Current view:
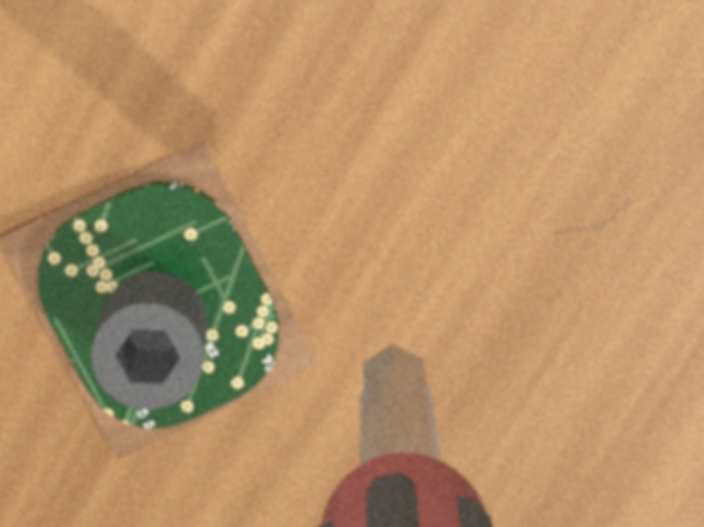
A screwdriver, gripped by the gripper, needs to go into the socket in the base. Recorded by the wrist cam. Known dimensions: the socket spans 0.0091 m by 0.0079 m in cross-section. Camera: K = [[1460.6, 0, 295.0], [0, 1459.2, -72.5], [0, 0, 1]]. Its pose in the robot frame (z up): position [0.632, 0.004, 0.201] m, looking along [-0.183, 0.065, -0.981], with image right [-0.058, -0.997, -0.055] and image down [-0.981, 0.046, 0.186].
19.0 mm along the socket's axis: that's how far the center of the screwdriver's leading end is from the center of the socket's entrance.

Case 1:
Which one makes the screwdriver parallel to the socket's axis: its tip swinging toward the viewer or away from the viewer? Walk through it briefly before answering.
If it were straight, the screwdriver would be seen about 26° from end-on
It's seen about 18° from end-on
Its rear end leans 26 - 18 = 8° toward the viewer, so its tip points away from the viewer
So: Toward

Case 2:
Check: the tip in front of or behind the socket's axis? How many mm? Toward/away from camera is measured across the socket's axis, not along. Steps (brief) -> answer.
Tip at [394, 376], socket at [147, 356]
Gap along the axis ≈ 19.0 mm
Pushed straight in, it lands at [383, 313]
Its miss has a component of 46.2 px toward the viewer
Scale that way ≈ 6.83 px/mm
Offset = 46.2 / 6.83 = 6.8 mm
So: In front, 6.8 mm

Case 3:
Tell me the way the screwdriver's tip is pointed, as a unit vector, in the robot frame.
[-0.17, 0.02, -0.98]

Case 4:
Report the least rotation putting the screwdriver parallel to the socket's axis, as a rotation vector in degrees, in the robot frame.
[3, -8, -1]

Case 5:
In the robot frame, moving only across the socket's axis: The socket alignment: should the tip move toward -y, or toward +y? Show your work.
Move to the right ≈ -32.5 mm, along [-0.08, -0.99, -0.07]
Move away from the viewer ≈ 6.8 mm, along [-1.00, 0.08, 0.03]
y: -32.5 × -0.99 + 6.8 × 0.08 = 32.7 mm
So: +y

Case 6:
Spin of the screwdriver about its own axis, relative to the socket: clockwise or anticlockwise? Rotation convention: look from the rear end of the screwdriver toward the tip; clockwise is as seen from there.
Clockwise

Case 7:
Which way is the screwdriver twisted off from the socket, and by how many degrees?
Clockwise, 22°

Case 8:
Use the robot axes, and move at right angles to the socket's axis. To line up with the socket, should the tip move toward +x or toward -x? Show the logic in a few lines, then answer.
Move to the right ≈ -32.5 mm, along [-0.08, -0.99, -0.07]
Move away from the viewer ≈ 6.8 mm, along [-1.00, 0.08, 0.03]
x: -32.5 × -0.08 + 6.8 × -1.0 = -4.2 mm
So: -x
